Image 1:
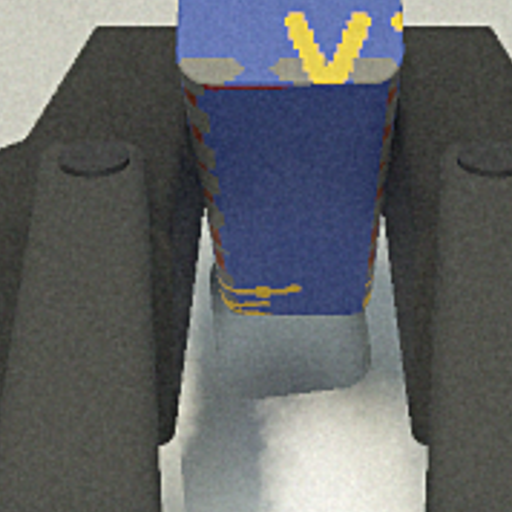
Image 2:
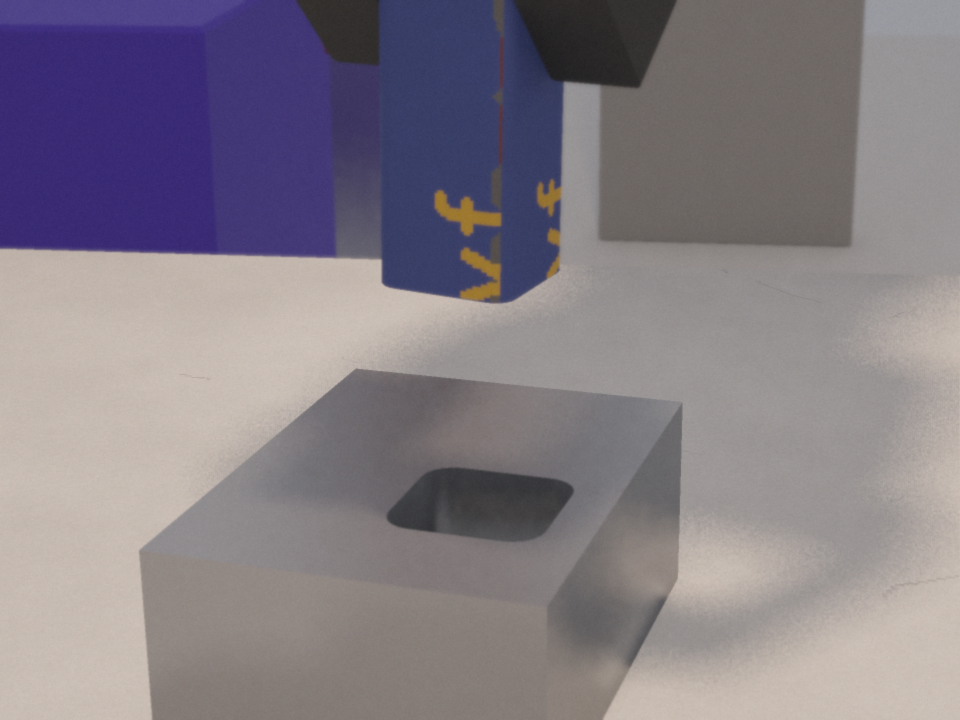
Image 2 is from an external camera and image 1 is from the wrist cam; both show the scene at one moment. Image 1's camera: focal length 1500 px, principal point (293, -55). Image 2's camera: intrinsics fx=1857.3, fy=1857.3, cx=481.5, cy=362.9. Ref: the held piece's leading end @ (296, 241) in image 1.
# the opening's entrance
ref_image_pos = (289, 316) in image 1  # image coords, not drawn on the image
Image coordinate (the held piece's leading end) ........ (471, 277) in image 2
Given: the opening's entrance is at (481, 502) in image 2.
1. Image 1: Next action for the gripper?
Turn the held piece 7° counterclockwise, as seen from its top. Then slide it straight in.
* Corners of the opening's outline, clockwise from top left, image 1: (206, 251), (354, 233), (376, 384), (221, 403)
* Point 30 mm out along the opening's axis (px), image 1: (292, 236)
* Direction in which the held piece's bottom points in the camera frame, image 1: [0.01, 0.48, 0.88]
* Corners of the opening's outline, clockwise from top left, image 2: (432, 464), (581, 481), (535, 545), (375, 525)
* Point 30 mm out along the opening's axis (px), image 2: (478, 237)
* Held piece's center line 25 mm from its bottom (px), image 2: (473, 37)
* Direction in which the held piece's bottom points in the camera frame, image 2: [-0.01, 0.94, 0.33]
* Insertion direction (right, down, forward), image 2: [0.01, 0.94, 0.33]
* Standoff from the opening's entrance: 25.9 mm
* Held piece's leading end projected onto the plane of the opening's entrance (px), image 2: (474, 504)
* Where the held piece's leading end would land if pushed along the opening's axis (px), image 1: (293, 309)
